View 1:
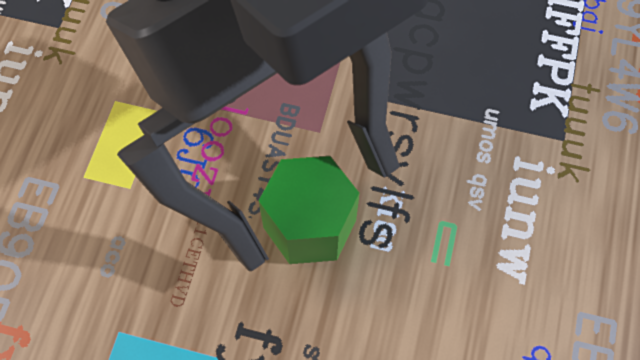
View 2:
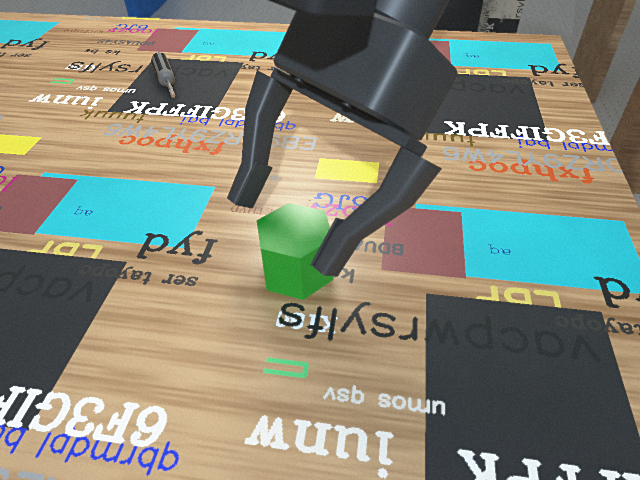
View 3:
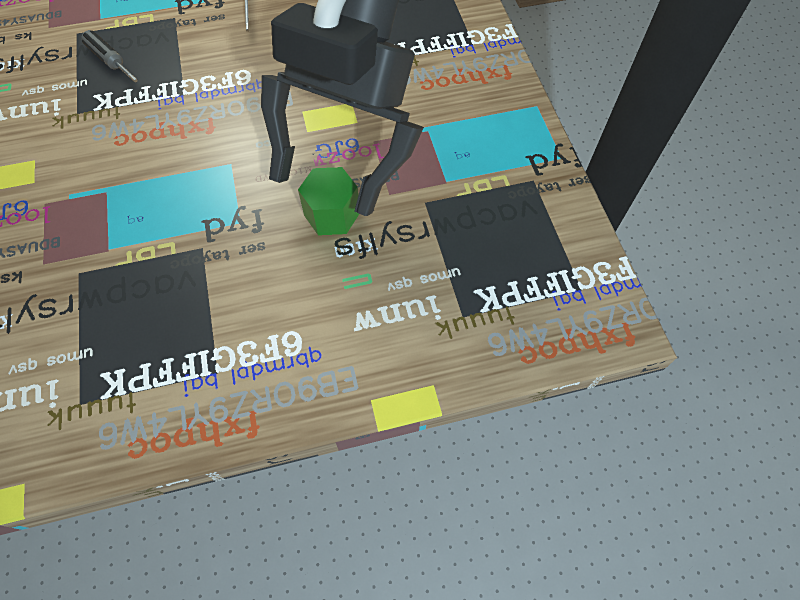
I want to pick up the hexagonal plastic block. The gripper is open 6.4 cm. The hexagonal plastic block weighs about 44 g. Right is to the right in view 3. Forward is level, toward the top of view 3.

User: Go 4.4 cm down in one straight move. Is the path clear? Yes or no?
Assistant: No
